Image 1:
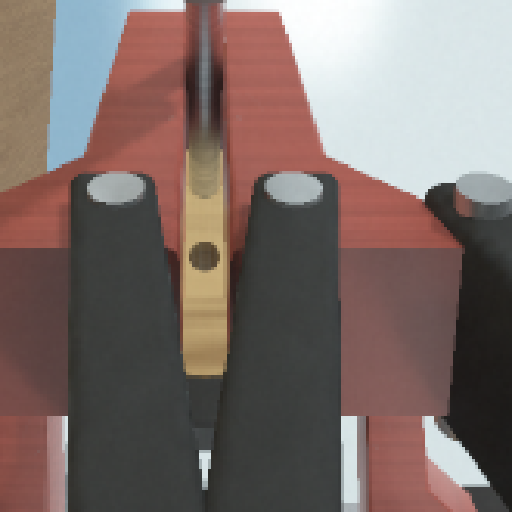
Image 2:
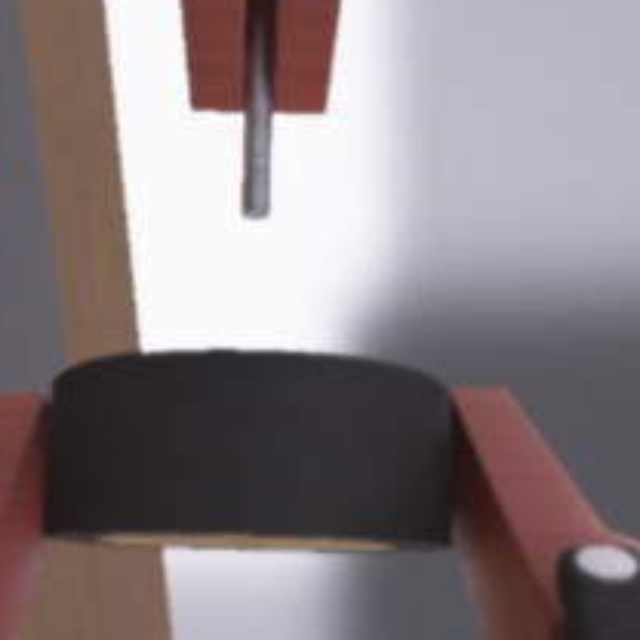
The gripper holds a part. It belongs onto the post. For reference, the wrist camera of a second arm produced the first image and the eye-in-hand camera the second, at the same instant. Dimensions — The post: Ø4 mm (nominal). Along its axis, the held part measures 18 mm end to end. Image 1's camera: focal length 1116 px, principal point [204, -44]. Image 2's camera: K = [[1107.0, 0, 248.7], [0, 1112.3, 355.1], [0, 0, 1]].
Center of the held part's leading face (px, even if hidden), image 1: [204, 256]
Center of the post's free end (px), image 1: [204, 184]
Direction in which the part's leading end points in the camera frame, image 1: [0.00, -0.55, -0.84]
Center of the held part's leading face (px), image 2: [250, 388]
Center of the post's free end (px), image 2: [255, 215]
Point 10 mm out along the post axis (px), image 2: [253, 293]
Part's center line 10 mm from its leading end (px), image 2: [248, 472]
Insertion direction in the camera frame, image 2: [0.03, -0.98, 0.21]
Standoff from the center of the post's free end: 22.2 mm
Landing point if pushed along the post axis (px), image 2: [255, 210]
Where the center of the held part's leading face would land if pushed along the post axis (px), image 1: [204, 199]
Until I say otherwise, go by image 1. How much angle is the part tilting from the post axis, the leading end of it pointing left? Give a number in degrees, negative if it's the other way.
0
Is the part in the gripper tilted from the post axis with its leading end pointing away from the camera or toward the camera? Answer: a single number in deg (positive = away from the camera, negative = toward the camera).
0
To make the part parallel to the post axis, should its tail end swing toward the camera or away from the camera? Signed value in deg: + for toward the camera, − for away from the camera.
0
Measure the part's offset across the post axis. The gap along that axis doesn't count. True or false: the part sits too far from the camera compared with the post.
False
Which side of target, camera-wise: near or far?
Near.
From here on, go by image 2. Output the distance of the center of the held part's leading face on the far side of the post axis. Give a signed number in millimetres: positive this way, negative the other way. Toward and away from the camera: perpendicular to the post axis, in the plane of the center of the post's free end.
-2.1
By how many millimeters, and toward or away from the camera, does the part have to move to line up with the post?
2.1 mm away from the camera.
